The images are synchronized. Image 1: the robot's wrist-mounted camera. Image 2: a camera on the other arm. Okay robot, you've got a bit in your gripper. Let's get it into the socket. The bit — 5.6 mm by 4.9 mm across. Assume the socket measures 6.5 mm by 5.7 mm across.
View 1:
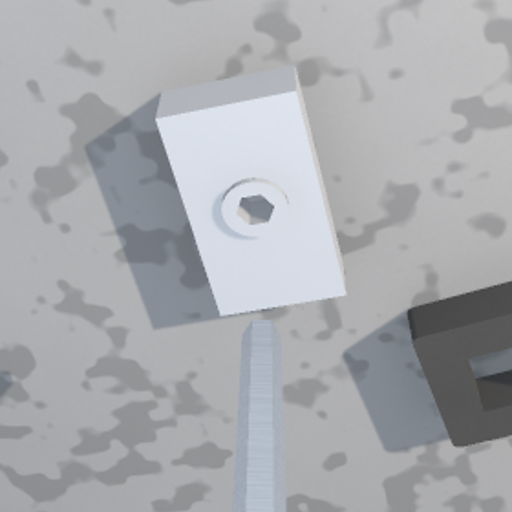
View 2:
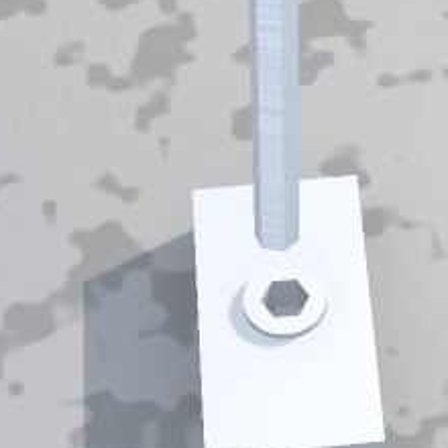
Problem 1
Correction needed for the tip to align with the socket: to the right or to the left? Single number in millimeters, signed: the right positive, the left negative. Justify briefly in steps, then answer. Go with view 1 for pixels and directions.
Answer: Tip at [261, 334], socket at [255, 210]
Gap along the axis ≈ 22.8 mm
Pushed straight in, it lands at [263, 237]
Its miss has a component of 8.6 px to the right
Scale that way ≈ 6.02 px/mm
Offset = 8.6 / 6.02 = 1.4 mm
=> -1.4
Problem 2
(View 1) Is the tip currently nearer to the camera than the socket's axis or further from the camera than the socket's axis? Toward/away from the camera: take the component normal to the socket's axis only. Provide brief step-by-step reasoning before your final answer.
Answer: View 1: tip at [261, 334], socket at [255, 210]
View 2: tip at [277, 238], socket at [285, 298]
Let g be the gap along the axis, d the offset away from view 1's camera, and s the offset to the right in view 1
s ≈ 1.4 mm
In view 1 it looks 17.8 mm out along the axis: 0.58 g + 0.81 d - 0.01 s = 17.8
In view 2 it looks 7.3 mm out along the axis: 0.53 g - 0.81 d - 0.23 s = 7.3
Solving: g = 22.9 mm, d = 5.6 mm
=> Further
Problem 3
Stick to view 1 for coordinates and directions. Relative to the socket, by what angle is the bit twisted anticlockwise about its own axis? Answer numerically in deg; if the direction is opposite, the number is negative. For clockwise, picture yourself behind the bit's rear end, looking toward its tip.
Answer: -14
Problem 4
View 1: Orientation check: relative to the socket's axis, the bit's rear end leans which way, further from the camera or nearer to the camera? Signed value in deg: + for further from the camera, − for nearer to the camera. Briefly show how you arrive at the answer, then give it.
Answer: If it were straight, the bit would be seen about 43° from end-on
It's seen about 28° from end-on
Its rear end leans 43 - 28 = 15° nearer to the camera, so its tip points further from the camera
=> -15
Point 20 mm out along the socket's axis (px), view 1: [252, 291]
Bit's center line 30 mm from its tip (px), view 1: [260, 467]
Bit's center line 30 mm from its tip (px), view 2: [274, 40]
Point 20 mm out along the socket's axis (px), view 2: [275, 213]
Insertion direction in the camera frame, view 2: [-0.03, 0.61, 0.79]
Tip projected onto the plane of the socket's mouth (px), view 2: [288, 335]
